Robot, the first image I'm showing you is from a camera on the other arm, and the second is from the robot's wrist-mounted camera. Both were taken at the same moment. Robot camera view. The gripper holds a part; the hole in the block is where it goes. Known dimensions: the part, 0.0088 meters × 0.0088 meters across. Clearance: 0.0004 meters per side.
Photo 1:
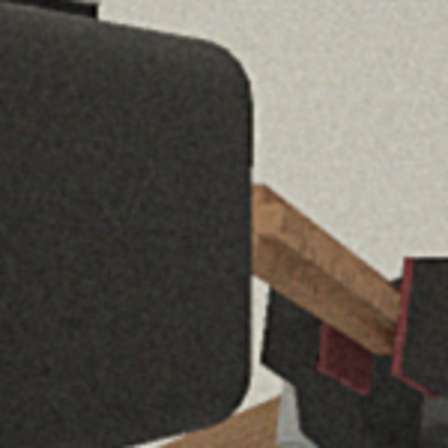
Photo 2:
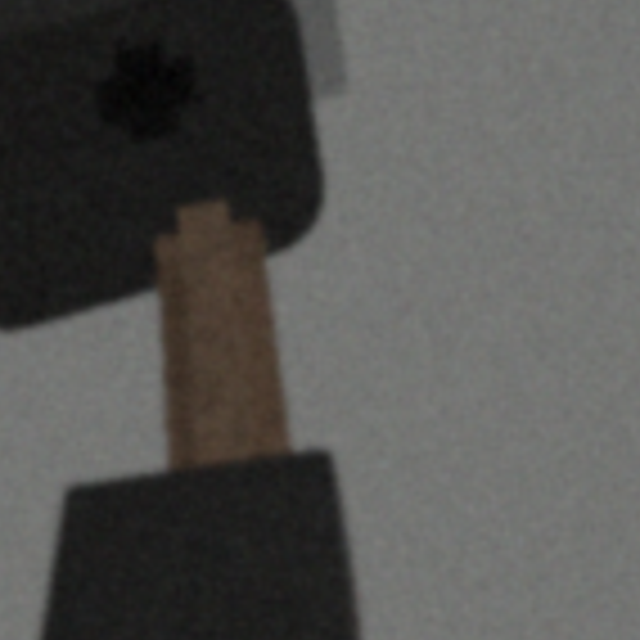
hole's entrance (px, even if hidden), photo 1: [175, 201]
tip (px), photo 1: [242, 219]
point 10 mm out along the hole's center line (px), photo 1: [218, 201]
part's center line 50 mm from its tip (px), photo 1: [368, 307]
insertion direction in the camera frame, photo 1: [-0.55, 0.03, -0.83]
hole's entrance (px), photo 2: [147, 94]
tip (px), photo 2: [210, 245]
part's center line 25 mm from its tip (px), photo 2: [227, 420]
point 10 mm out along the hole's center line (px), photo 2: [176, 132]
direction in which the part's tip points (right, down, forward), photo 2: [-0.05, -0.56, 0.83]
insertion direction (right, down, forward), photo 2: [-0.28, -0.45, 0.85]
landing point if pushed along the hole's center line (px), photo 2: [135, 138]
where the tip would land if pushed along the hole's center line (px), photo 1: [139, 221]
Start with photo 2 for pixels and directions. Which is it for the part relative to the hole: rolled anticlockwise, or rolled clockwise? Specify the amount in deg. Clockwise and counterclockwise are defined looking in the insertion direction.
anticlockwise, 0.7 degrees
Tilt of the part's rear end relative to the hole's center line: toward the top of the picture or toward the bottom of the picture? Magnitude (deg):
down, 6.0 degrees
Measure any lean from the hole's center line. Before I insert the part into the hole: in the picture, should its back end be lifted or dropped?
Lifted
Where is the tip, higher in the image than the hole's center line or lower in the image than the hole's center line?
lower
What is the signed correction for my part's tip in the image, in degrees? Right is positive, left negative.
-13.7°
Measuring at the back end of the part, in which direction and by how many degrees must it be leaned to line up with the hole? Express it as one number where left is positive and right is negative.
-13.7°
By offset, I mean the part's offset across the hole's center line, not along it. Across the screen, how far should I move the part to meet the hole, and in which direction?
1.3 mm to the right
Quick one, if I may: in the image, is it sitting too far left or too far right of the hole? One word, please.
left
